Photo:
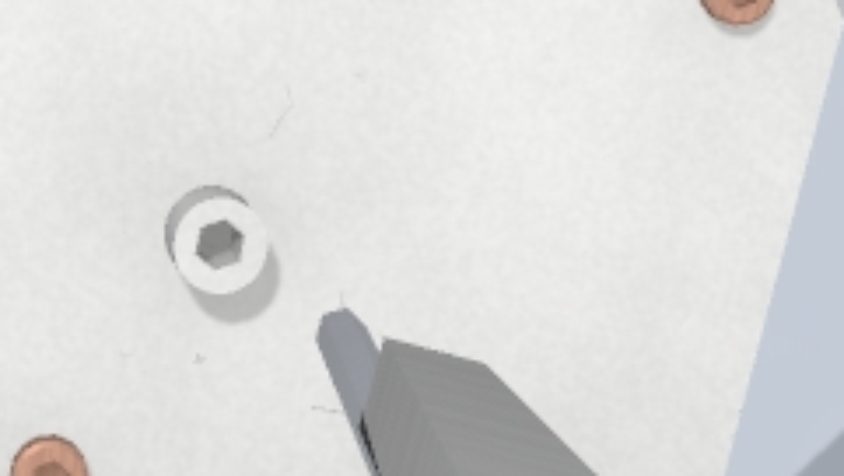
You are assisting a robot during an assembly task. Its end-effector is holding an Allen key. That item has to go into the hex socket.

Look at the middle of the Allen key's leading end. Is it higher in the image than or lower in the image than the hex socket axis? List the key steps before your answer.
Tip at [340, 331], hex socket at [220, 245]
Gap along the axis ≈ 22.6 mm
Pushed straight in, it lands at [272, 253]
Its miss has a component of 8.9 px down in the image
Scale that way ≈ 12.91 px/mm
Offset = 8.9 / 12.91 = 0.7 mm
Answer: lower

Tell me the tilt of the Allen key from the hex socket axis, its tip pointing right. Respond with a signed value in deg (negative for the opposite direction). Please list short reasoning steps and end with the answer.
Tip at [340, 331]
10 mm back along its center line: [362, 381]
If it were straight, that would be at [377, 374]
The difference has a component of 14.7 px left
At about 15.3 px/mm, that's 14.7 / 15.3 = 1.0 mm
Its back end leans asin(1.0 / 10) = 6° that way, so its tip points right
Answer: 6

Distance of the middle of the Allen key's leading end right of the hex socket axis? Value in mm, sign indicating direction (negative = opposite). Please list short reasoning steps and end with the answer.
Tip at [340, 331], hex socket at [220, 245]
Gap along the axis ≈ 22.6 mm
Pushed straight in, it lands at [272, 253]
Its miss has a component of 51.9 px right
Scale that way ≈ 12.59 px/mm
Offset = 51.9 / 12.59 = 4.1 mm
Answer: 4.1
